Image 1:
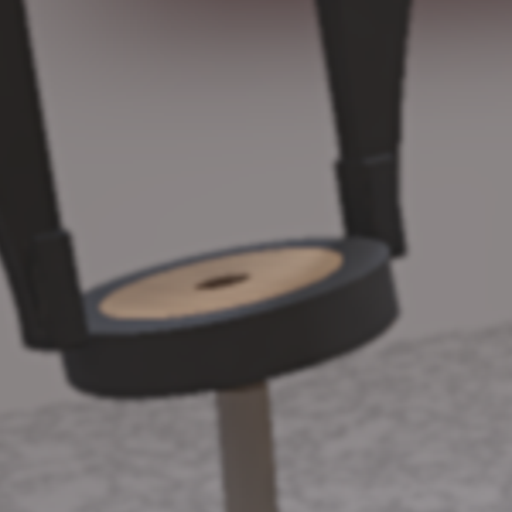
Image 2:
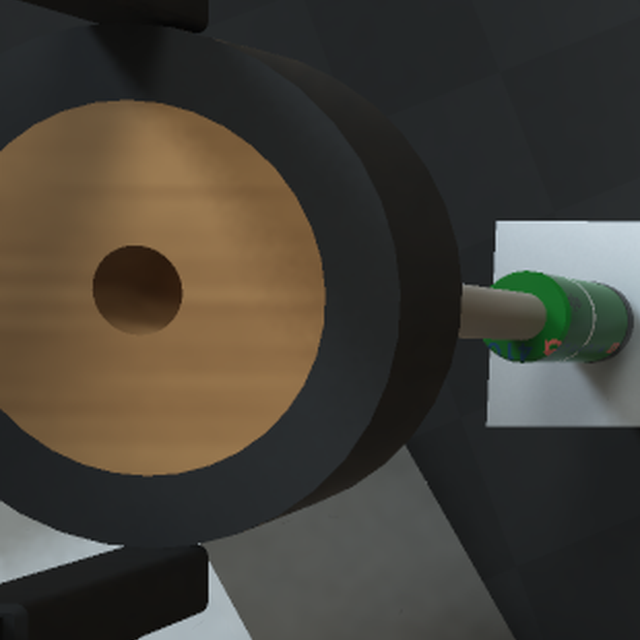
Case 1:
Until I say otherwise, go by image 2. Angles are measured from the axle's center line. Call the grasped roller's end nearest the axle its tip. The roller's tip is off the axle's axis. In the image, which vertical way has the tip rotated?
Up
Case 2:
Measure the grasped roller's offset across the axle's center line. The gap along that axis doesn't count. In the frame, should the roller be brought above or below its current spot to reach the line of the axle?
Below
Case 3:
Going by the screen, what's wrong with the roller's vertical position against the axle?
It's high
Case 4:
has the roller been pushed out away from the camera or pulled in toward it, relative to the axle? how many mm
pushed out away from the camera, 2.0 mm
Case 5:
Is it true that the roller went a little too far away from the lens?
Yes
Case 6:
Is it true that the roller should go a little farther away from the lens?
No
